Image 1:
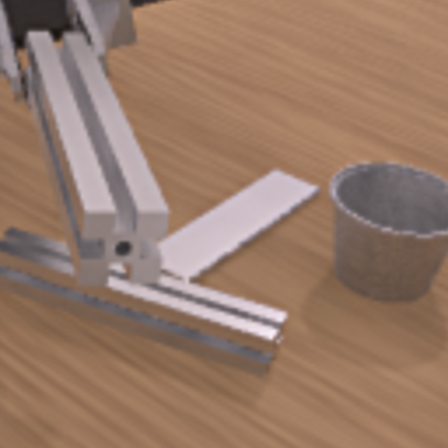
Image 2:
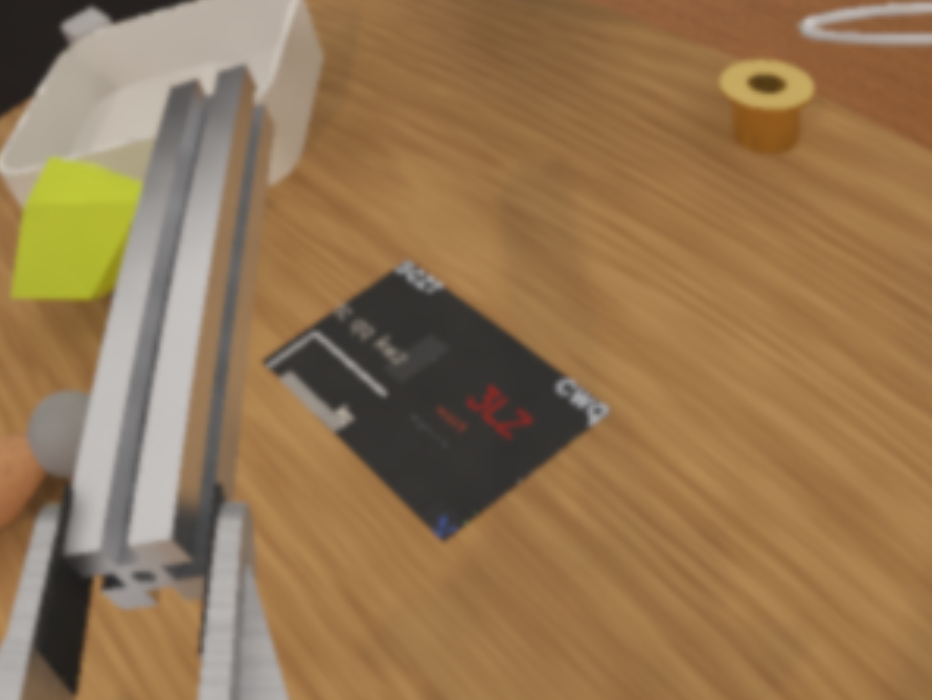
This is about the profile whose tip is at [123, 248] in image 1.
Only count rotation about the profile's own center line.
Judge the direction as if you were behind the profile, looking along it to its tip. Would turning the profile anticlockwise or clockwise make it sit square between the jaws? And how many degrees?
clockwise, 16 deg
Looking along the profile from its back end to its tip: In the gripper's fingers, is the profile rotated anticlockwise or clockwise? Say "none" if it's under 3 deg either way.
anticlockwise
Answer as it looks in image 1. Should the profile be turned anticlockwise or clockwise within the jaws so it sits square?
anticlockwise
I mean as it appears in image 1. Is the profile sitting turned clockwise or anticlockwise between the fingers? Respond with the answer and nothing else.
clockwise
